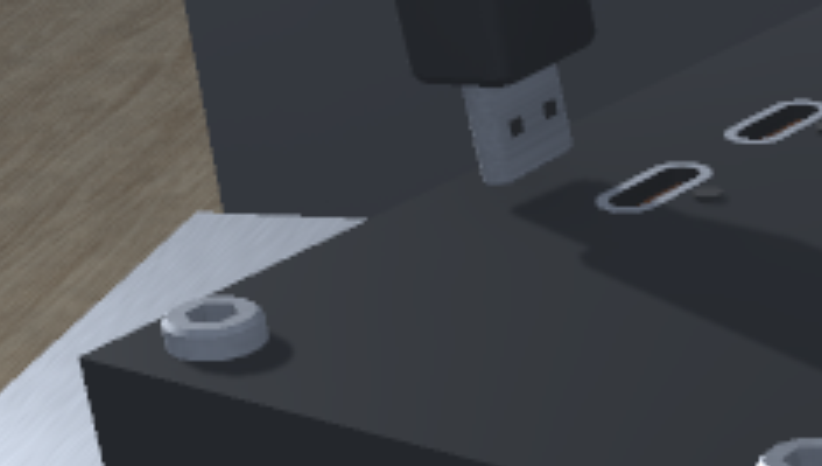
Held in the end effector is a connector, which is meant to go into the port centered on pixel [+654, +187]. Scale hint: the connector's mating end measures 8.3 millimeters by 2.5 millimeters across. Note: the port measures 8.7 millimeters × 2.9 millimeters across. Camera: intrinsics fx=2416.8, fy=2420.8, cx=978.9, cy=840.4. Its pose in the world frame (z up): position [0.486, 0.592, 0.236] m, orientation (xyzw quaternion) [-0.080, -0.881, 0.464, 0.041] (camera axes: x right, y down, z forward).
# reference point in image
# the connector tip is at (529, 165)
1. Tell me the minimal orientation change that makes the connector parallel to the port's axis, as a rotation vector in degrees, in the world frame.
[-2, -6, 0]

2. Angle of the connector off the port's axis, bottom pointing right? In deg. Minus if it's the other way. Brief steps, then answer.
Bottom at (529, 165)
10 mm back along its center line: (496, 14)
If it were straight, that would be at (512, 14)
The difference has a component of 16.3 px left
At about 15.65 px/mm, that's 16.3 / 15.65 = 1.0 mm
Its back end leans asin(1.0 / 10) = 6° that way, so its bottom points right
So: +6

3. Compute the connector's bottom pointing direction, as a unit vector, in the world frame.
[-0.10, 0.03, -0.99]

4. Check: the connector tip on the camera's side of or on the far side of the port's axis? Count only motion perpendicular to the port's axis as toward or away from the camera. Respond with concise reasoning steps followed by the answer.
Bottom at (529, 165), port at (654, 187)
Gap along the axis ≈ 1.5 mm
Pushed straight in, it lands at (531, 187)
Its miss has a component of 7.1 px away from the camera
Scale that way ≈ 5.05 px/mm
Offset = 7.1 / 5.05 = 1.4 mm
So: far side

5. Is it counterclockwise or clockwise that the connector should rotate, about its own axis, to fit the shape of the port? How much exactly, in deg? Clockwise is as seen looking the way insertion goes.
0°

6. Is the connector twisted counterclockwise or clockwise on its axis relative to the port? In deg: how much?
0°

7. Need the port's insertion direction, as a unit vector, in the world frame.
[0.00, 0.00, -1.00]

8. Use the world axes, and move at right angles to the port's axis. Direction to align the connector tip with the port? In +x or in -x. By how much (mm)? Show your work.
Move right ≈ 8.2 mm, along [-1.00, 0.02, 0.00]
Move away from the camera ≈ -1.4 mm, along [-0.02, -1.00, 0.00]
x: 8.2 × -1.0 + -1.4 × -0.02 = -8.2 mm
So: 8.2 mm -x

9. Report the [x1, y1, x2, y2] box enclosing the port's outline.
[607, 167, 700, 208]

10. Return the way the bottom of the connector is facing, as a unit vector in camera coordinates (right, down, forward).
[0.11, 0.82, 0.56]

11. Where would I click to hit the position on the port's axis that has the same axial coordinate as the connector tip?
(653, 165)
